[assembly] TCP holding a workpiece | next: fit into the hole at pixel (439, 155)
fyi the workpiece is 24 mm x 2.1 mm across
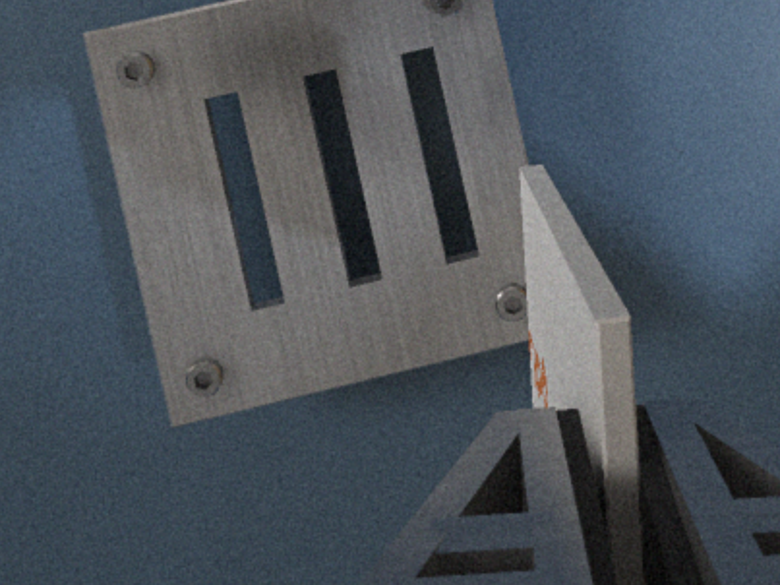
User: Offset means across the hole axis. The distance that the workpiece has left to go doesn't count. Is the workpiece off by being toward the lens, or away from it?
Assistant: Away from the lens, 6 mm.
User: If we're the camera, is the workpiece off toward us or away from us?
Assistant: away from us
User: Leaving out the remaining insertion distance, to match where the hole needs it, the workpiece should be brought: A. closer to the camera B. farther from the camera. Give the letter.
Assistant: A
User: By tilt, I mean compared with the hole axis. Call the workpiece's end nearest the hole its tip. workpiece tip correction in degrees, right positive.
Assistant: 2.7
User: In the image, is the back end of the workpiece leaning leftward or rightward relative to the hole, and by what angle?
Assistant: Rightward, 2.7°
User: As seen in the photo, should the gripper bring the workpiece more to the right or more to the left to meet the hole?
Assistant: It should bring it more to the left.
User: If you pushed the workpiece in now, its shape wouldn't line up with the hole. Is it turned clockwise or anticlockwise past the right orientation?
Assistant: It's turned clockwise past it.
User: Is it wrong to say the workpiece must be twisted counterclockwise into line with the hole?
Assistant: No
